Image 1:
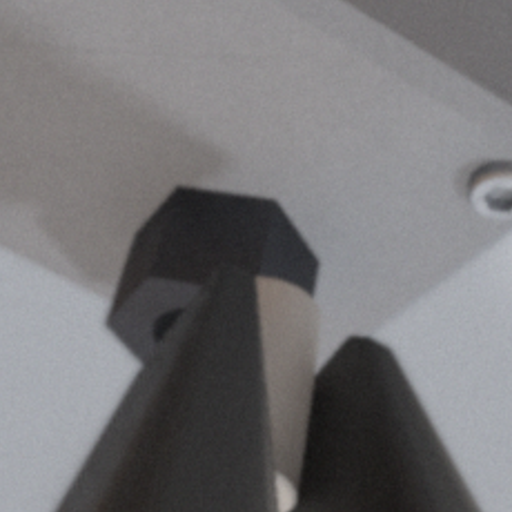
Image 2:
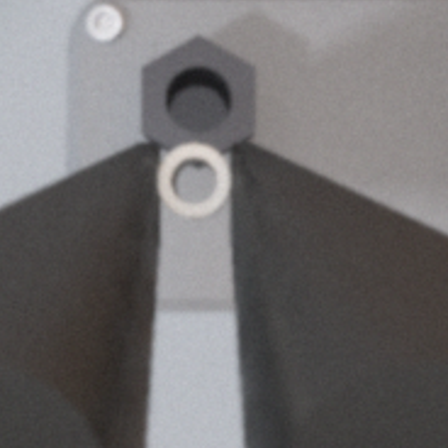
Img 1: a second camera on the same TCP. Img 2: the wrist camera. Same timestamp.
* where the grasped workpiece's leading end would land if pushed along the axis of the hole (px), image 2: x=197, y=186
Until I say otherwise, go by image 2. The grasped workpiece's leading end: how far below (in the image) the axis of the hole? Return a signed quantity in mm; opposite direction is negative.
11.2
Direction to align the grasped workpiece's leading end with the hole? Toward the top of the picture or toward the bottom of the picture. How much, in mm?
up, 11.2 mm
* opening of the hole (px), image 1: x=202, y=340
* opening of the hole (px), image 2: x=198, y=99
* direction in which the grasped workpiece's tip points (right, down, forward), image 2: [0.02, 0.09, 1.00]
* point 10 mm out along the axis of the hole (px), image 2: x=198, y=90
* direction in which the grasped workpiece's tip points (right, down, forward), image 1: [0.15, -0.72, 0.67]
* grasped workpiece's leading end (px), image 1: x=266, y=313
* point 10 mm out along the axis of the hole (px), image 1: x=175, y=442
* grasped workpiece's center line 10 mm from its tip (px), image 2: x=195, y=182
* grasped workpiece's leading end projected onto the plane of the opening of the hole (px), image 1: x=273, y=278
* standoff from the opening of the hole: 3.4 mm
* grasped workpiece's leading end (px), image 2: x=197, y=185
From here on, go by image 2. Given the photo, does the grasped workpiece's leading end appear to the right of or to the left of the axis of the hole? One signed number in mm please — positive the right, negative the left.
-0.2
